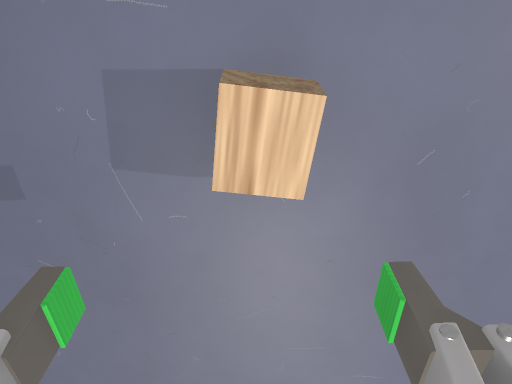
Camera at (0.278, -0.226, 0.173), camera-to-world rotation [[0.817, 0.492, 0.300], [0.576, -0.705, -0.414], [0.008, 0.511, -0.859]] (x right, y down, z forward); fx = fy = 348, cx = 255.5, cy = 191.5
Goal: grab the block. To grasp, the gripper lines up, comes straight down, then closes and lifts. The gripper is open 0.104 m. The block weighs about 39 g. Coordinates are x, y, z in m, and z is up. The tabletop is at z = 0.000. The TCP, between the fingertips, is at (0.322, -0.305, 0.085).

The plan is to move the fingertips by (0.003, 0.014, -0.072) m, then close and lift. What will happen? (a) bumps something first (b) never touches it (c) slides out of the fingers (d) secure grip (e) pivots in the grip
d
